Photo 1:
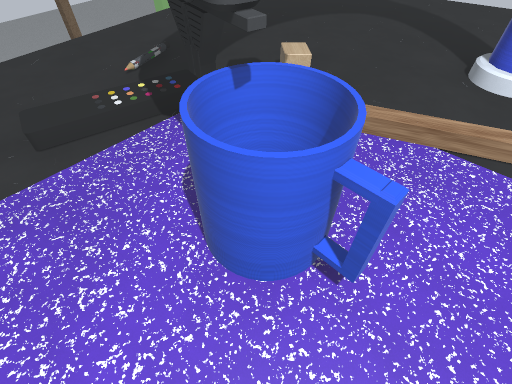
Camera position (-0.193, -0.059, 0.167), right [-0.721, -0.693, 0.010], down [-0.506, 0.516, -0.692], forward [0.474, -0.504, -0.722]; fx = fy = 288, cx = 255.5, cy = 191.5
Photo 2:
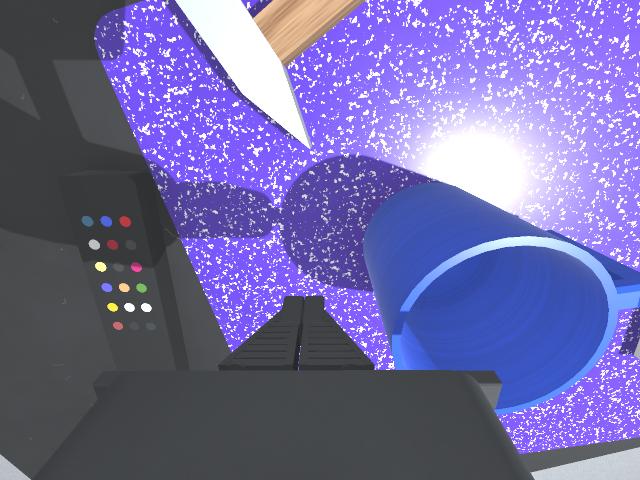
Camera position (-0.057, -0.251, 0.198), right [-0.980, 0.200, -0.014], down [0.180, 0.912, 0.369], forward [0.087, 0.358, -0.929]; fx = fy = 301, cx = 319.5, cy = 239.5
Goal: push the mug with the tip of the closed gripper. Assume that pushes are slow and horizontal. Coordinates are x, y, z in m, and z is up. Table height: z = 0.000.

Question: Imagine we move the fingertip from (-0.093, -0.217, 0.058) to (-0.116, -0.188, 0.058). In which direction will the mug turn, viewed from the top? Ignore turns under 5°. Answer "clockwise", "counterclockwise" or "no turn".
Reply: clockwise
